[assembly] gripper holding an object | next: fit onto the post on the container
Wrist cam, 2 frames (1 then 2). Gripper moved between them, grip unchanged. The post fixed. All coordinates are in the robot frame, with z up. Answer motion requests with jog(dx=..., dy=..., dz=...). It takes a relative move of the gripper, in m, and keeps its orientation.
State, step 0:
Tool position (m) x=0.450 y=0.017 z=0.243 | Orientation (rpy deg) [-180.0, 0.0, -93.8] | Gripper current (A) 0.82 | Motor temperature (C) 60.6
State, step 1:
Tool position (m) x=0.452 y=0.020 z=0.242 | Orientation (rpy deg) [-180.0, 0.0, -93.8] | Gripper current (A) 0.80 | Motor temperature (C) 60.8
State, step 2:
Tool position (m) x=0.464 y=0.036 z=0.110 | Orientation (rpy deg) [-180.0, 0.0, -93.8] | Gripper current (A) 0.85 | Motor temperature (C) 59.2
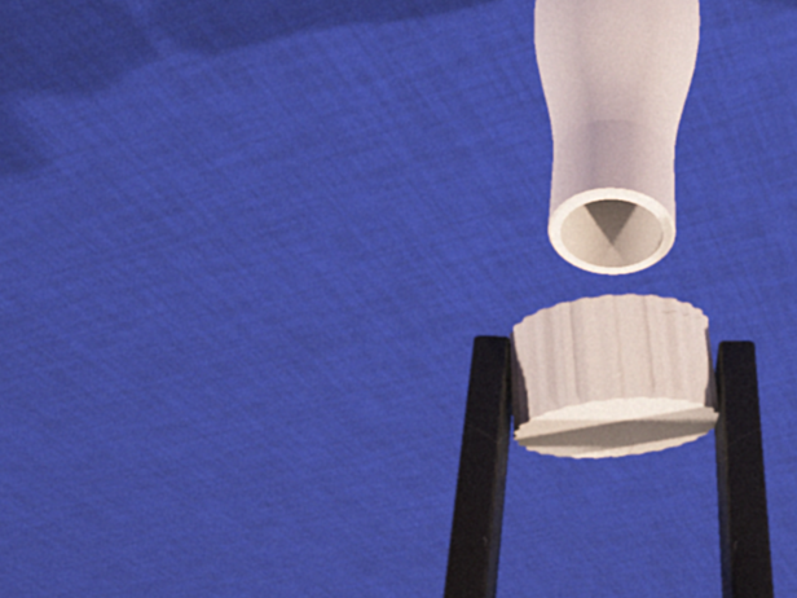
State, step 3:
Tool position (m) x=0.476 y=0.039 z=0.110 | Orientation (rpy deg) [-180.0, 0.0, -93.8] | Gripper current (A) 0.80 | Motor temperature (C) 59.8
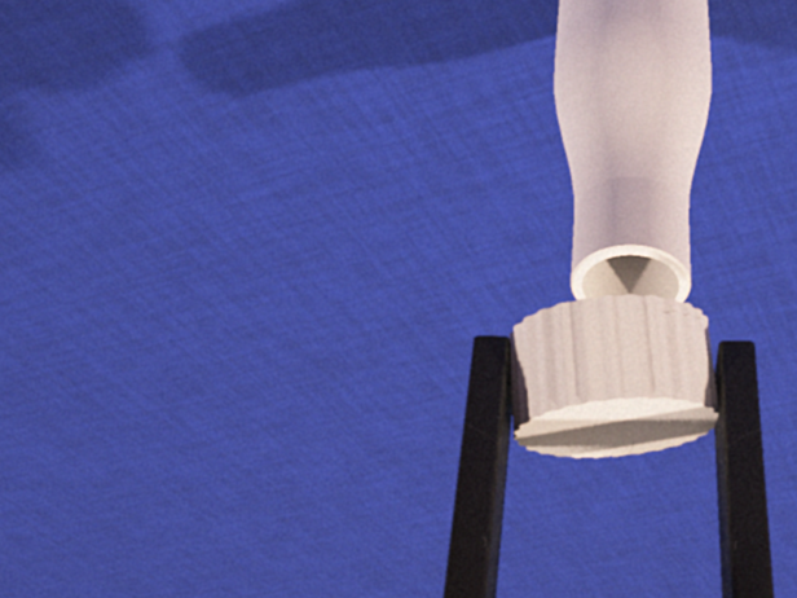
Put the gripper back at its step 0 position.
jog(dx=-0.026, dy=-0.022, dz=0.133)
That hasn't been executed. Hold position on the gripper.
jog(dx=0.000, dy=0.000, dz=0.000)
